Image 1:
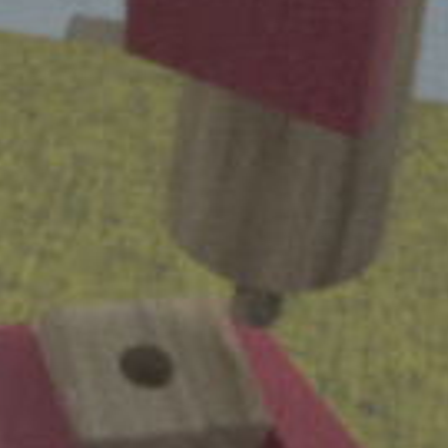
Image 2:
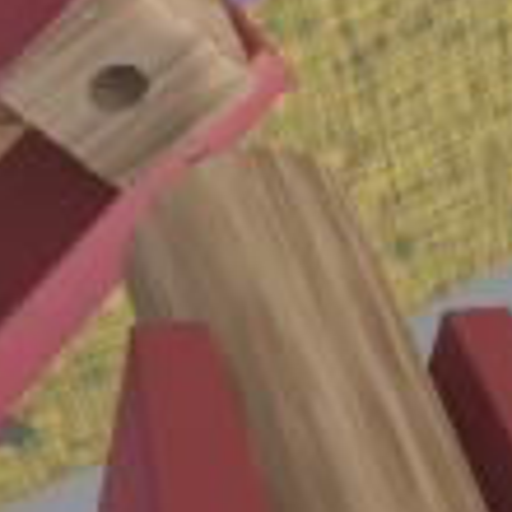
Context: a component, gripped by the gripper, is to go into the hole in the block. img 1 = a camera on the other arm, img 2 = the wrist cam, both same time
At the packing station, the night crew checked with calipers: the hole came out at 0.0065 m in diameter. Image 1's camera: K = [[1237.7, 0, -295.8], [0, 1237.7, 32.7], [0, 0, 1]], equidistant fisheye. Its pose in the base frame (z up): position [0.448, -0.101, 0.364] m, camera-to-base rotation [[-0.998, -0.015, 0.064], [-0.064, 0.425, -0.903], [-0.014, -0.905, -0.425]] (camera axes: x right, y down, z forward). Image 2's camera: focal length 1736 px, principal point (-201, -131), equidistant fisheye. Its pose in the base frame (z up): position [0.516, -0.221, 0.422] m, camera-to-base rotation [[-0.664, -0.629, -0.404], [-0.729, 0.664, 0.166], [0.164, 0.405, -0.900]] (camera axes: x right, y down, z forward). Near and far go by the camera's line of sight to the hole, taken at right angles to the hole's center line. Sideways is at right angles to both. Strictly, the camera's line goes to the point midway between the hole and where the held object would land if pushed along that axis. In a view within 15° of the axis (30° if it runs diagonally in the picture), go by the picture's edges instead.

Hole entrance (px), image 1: (147, 366)
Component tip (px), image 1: (254, 312)
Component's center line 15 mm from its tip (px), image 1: (276, 204)
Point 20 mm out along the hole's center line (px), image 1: (194, 232)
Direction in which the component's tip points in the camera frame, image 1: [0.12, 0.86, 0.50]
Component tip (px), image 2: (209, 171)
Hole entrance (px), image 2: (118, 89)
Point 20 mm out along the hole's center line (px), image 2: (160, 219)
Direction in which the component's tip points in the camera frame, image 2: [-0.03, -0.40, 0.92]
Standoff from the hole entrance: 5.8 mm
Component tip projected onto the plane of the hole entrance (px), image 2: (196, 136)
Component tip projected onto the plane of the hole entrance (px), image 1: (240, 347)
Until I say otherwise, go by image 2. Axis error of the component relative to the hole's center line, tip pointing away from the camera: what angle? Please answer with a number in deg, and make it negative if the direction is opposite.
8
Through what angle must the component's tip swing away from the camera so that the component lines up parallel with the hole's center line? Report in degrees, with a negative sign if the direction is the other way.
-8
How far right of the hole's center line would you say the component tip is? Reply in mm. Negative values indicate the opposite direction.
6.1
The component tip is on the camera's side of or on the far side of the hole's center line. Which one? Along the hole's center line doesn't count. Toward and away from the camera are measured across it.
Far side
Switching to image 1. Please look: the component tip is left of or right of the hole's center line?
Right
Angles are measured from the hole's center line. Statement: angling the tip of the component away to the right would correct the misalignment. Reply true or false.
false
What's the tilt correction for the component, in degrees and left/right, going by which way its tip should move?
8° left
